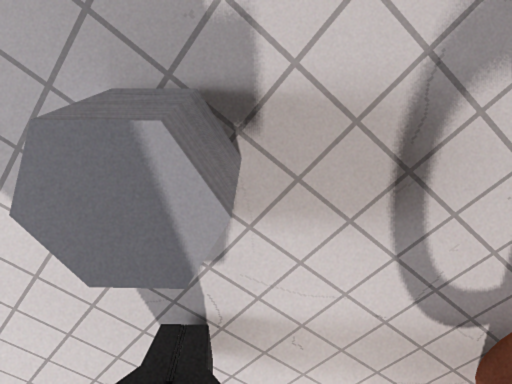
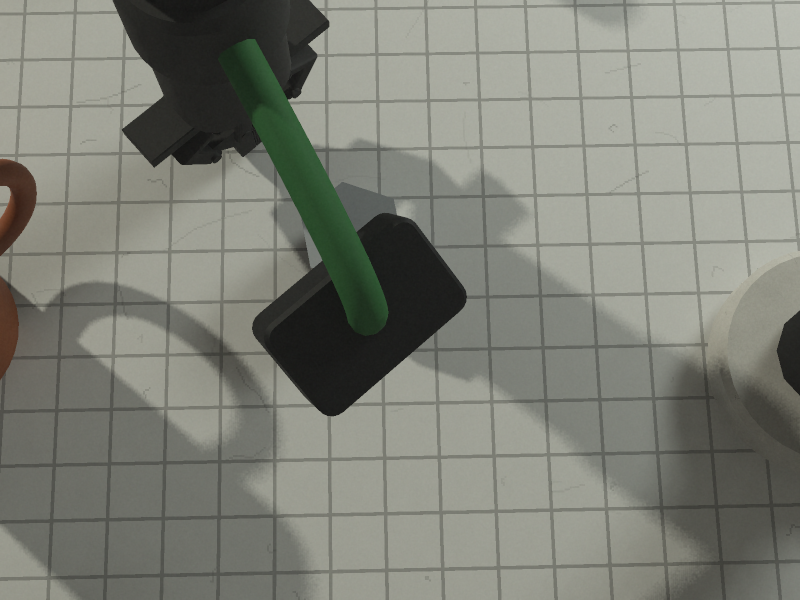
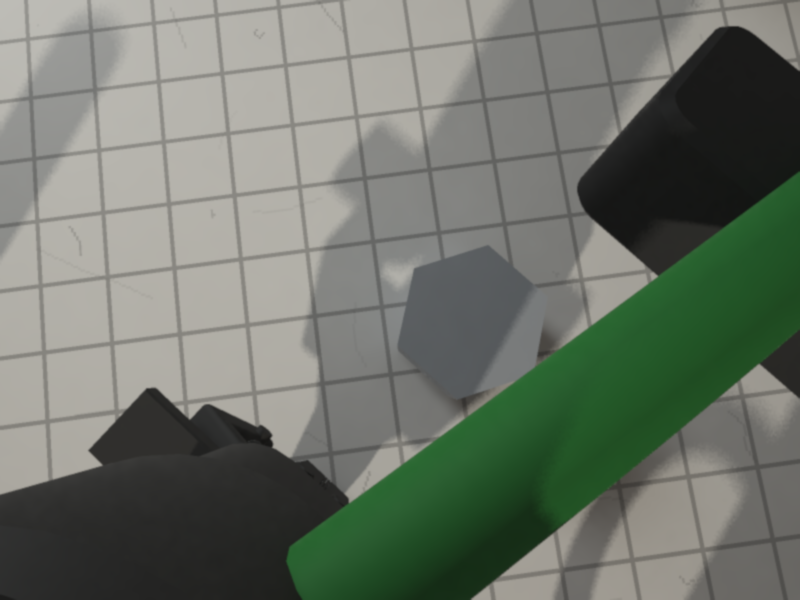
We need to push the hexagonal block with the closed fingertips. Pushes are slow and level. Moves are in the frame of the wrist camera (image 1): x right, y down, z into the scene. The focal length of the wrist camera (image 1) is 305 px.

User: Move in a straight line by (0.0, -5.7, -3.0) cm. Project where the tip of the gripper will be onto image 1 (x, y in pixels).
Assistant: (163, 194)

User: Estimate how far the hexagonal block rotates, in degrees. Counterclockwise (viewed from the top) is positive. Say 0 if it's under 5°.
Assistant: 0
